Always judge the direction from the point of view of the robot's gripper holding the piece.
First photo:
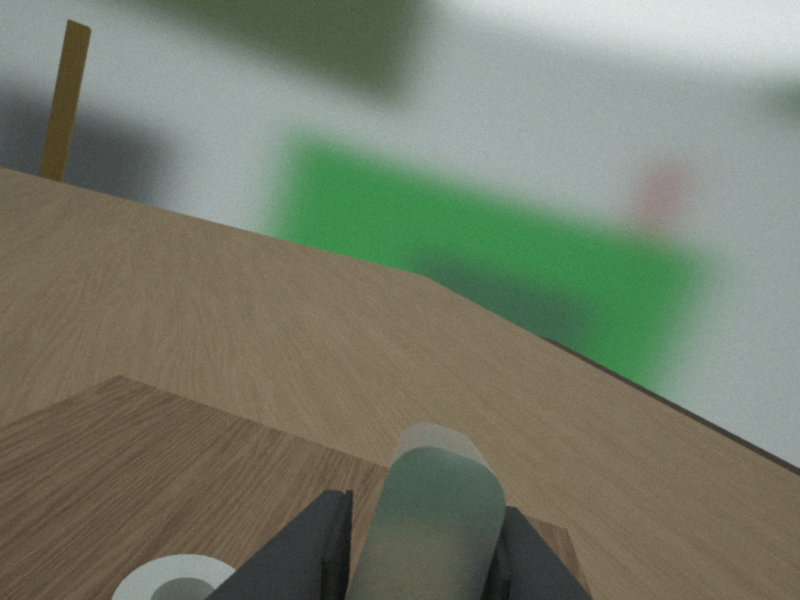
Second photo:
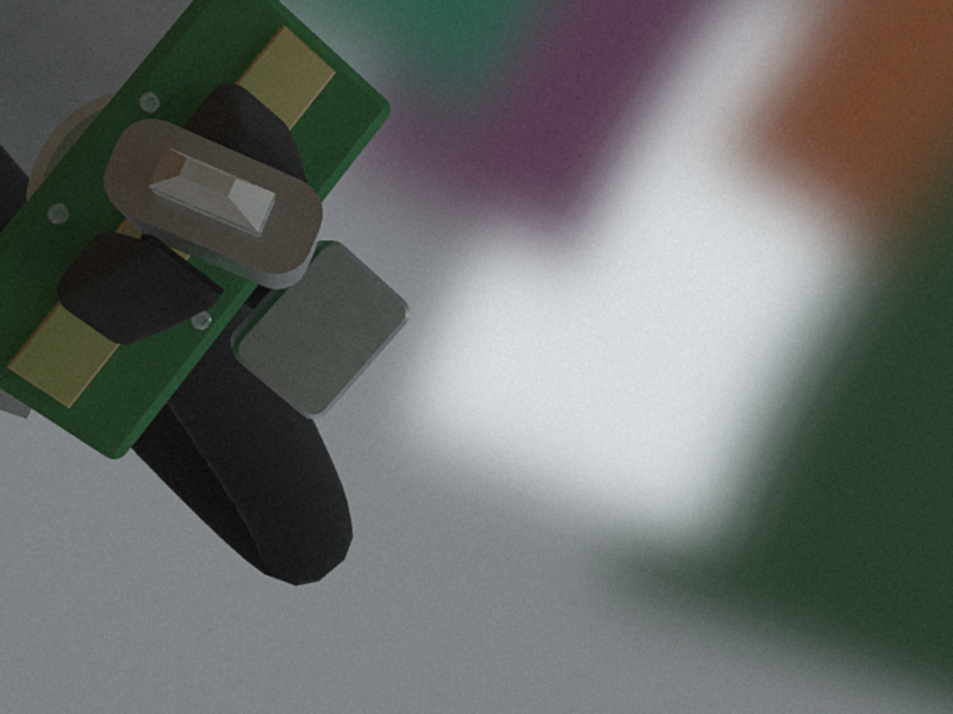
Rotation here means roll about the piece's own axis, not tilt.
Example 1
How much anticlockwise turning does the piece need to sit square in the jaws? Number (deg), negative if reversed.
+14
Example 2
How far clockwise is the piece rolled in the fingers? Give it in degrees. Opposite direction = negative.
+14
